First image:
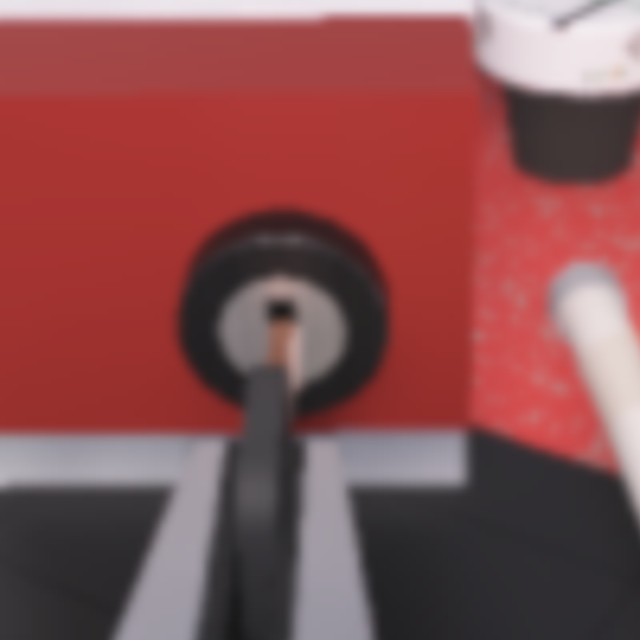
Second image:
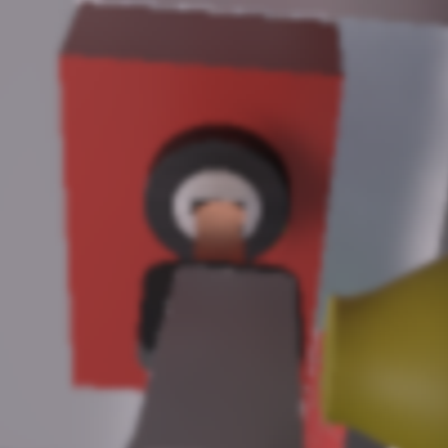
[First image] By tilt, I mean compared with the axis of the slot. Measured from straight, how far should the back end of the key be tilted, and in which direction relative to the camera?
3°, toward the camera
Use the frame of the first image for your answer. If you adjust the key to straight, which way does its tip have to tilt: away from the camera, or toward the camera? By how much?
Away from the camera, 3 degrees
